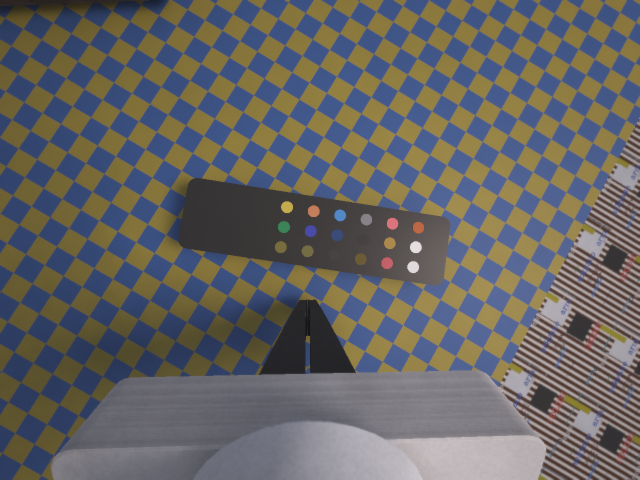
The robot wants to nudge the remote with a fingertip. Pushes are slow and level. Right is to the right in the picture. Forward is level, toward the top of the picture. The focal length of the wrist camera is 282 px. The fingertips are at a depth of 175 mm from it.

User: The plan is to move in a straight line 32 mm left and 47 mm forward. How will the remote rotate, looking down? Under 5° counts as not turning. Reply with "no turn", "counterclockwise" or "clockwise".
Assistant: clockwise
